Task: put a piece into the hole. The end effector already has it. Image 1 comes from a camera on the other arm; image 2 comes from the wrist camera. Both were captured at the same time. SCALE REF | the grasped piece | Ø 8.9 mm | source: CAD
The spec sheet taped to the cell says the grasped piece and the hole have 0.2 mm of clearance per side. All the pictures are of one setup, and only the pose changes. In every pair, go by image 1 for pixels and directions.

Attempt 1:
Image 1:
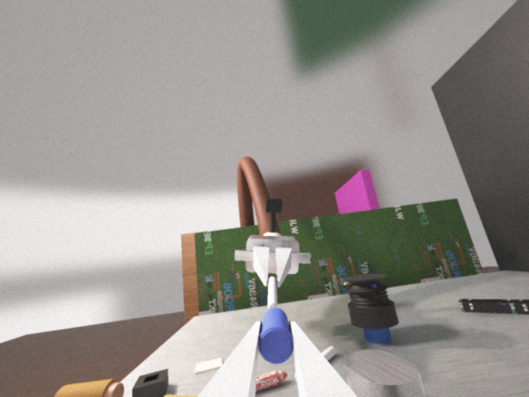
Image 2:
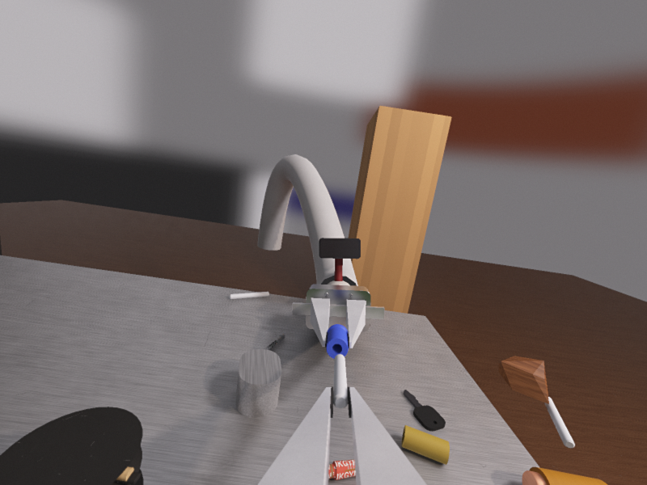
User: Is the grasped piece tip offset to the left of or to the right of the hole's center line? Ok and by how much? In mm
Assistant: left, 2.2 mm
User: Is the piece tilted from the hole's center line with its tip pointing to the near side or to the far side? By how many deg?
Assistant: far side, 5°
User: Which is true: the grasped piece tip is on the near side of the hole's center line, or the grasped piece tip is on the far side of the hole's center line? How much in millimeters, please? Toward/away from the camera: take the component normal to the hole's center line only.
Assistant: near side, 0.5 mm
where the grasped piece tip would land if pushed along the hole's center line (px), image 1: (272, 319)

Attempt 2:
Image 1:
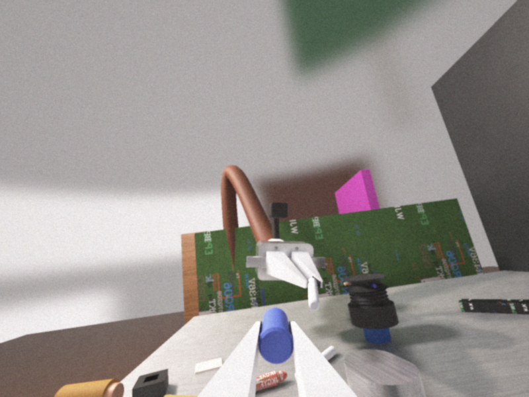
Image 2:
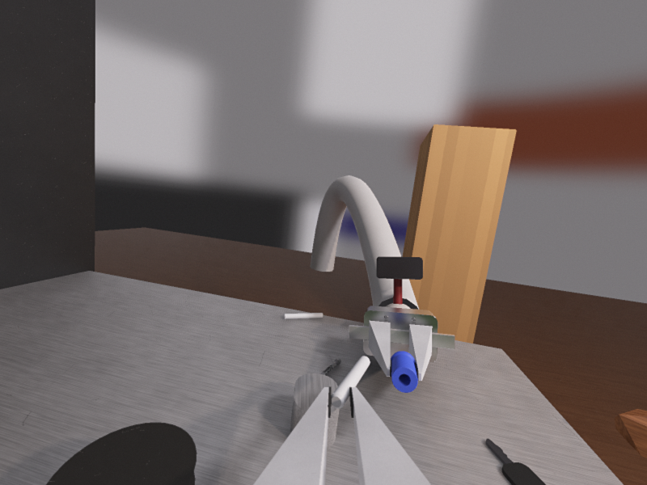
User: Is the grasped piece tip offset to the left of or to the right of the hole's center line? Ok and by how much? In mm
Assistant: right, 33.4 mm
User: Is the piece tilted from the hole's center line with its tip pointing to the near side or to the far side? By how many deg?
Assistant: near side, 2°
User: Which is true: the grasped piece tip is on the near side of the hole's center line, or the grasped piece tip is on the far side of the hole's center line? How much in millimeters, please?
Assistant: near side, 4.6 mm
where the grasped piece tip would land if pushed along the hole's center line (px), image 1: (314, 306)

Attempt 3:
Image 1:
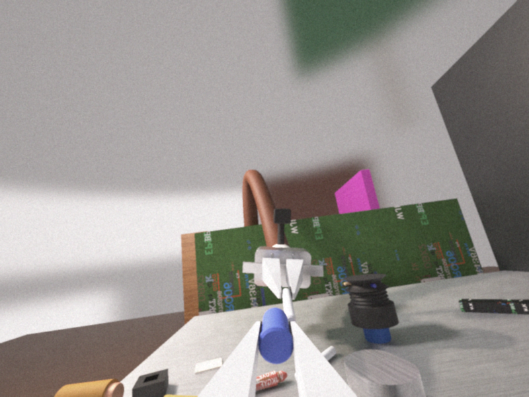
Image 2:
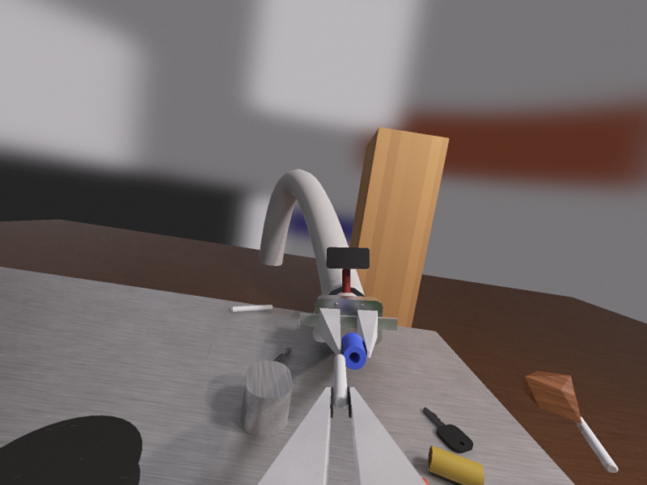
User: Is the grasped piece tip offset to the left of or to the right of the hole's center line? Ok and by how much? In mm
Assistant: right, 12.4 mm
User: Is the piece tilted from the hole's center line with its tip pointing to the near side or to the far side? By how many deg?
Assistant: 0°
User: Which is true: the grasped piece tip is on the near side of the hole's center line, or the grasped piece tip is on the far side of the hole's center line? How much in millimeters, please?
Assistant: far side, 2.3 mm
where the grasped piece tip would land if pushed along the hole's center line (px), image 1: (290, 322)

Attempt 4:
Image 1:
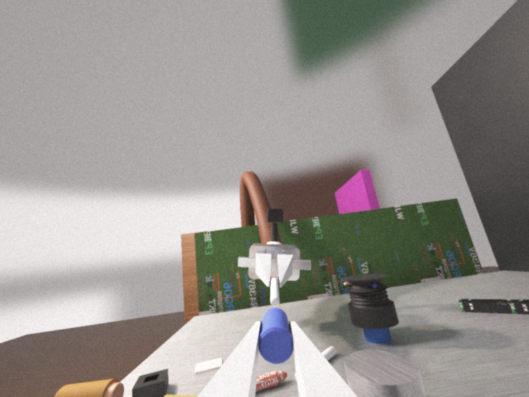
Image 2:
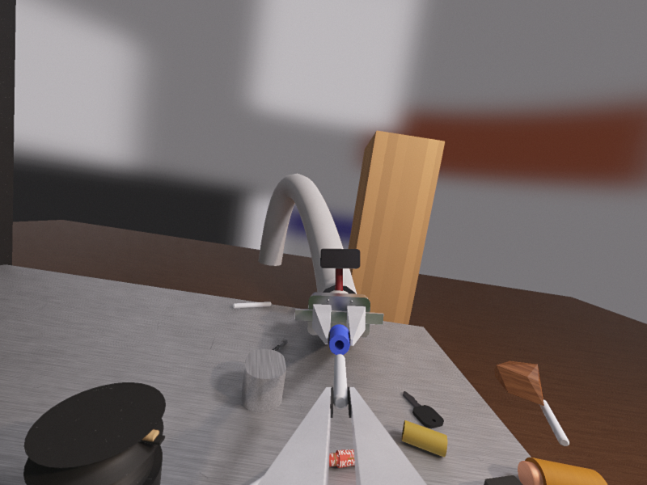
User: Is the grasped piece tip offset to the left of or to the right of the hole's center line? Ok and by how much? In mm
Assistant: 0.0 mm
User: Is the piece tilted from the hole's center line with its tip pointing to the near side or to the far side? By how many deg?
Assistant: 0°
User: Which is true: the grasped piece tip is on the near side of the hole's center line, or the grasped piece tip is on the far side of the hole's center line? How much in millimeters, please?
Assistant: 0.0 mm
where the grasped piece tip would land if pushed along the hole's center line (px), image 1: (275, 320)

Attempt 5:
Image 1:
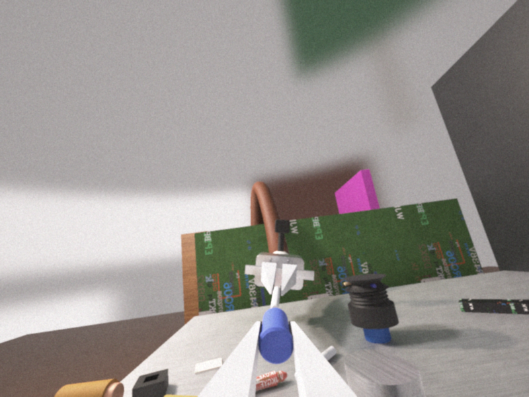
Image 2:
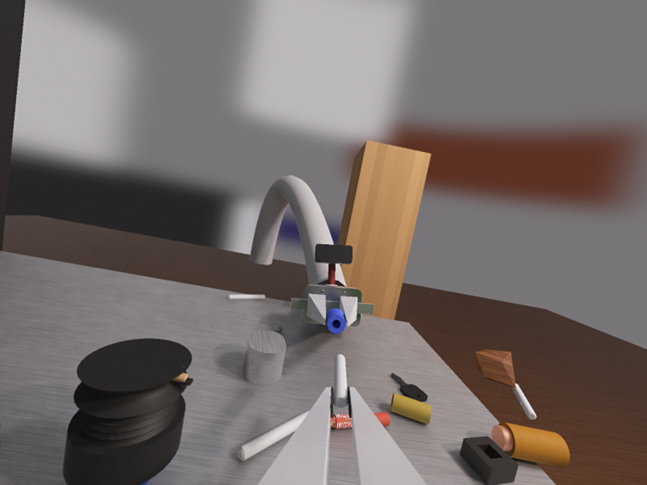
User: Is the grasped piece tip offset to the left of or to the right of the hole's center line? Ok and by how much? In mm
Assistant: left, 0.5 mm
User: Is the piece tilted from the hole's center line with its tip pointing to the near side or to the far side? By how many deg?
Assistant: near side, 2°
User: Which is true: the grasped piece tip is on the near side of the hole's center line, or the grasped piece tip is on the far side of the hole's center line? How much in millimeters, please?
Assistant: far side, 16.0 mm
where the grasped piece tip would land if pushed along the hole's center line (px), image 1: (275, 340)

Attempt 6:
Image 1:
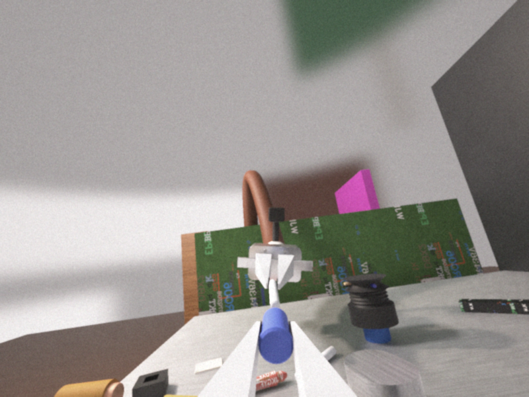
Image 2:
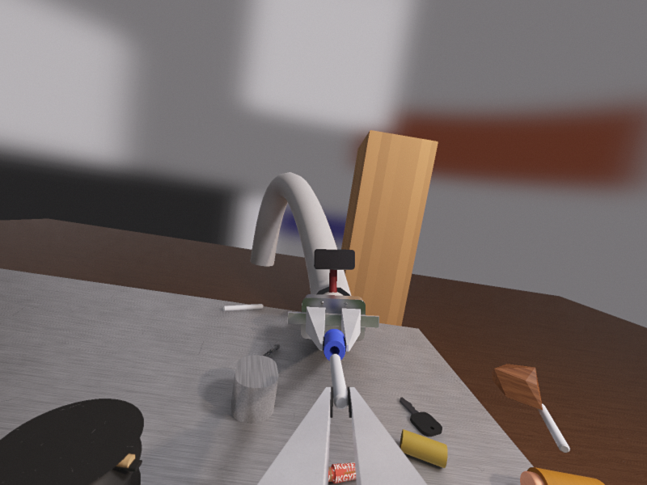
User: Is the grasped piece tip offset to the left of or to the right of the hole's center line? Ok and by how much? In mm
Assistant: right, 0.2 mm
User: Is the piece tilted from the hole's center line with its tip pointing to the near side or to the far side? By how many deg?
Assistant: 0°
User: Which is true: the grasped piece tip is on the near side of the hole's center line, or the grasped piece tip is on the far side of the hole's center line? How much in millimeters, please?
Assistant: near side, 1.7 mm
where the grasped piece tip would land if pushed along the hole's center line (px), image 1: (275, 318)
